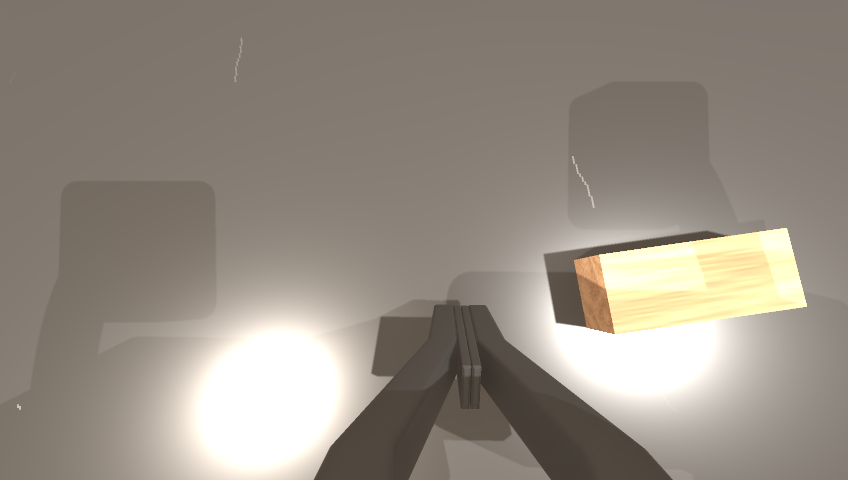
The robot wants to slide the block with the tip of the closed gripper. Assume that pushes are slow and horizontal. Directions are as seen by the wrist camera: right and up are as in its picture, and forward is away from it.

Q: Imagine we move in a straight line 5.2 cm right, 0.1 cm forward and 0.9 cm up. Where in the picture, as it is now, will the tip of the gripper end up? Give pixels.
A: (633, 289)

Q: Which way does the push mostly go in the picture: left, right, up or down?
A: right

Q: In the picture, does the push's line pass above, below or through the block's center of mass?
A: Through it

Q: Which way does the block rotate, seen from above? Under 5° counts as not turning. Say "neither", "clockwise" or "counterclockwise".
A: neither

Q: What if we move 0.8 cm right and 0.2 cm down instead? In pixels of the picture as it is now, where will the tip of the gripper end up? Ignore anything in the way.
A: (485, 328)

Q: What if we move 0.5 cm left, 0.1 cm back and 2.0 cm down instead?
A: (442, 389)
